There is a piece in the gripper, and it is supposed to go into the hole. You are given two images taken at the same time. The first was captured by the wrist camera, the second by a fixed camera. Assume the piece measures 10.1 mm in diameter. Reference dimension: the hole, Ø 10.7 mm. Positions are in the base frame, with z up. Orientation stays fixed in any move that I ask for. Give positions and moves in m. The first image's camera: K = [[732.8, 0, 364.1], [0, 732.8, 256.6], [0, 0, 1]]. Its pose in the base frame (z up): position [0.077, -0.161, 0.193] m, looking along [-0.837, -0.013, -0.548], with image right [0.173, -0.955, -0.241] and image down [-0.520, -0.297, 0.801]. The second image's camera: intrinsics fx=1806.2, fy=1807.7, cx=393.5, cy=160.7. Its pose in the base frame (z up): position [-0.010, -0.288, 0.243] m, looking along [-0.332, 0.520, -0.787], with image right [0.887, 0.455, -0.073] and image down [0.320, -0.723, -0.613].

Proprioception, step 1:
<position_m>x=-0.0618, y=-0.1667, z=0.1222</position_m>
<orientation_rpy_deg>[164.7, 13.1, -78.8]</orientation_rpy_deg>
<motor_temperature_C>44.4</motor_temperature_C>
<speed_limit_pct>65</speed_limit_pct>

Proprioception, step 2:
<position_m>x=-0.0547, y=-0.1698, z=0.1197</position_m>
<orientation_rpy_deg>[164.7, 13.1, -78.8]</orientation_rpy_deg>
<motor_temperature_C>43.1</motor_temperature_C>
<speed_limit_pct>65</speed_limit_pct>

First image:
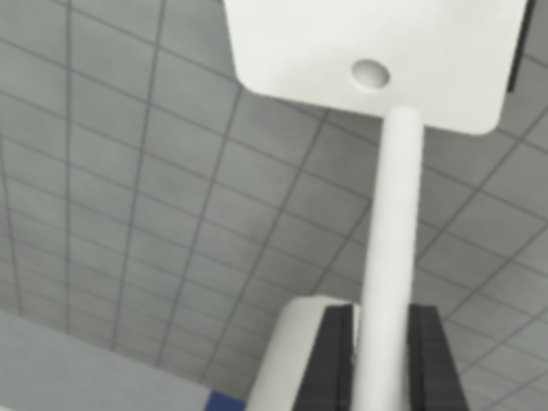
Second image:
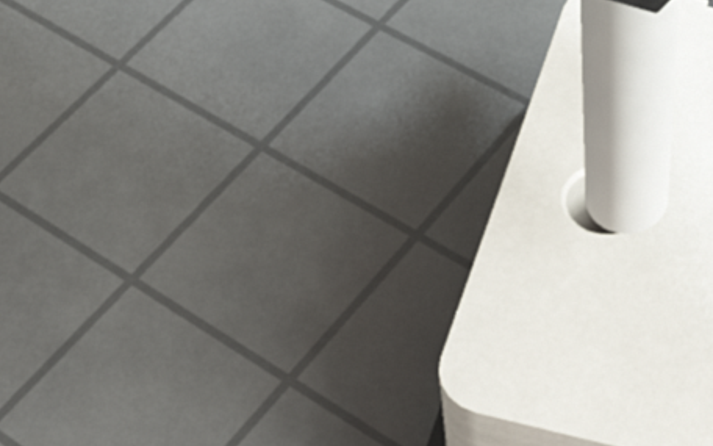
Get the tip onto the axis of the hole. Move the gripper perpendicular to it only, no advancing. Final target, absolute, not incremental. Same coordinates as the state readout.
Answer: x=-0.0624, y=-0.1575, z=0.1197
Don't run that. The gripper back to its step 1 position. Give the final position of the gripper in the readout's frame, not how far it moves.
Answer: x=-0.0618, y=-0.1667, z=0.1222
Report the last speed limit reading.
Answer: 65%
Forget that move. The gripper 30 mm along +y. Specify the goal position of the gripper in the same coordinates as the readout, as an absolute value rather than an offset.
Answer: x=-0.0547, y=-0.1398, z=0.1197
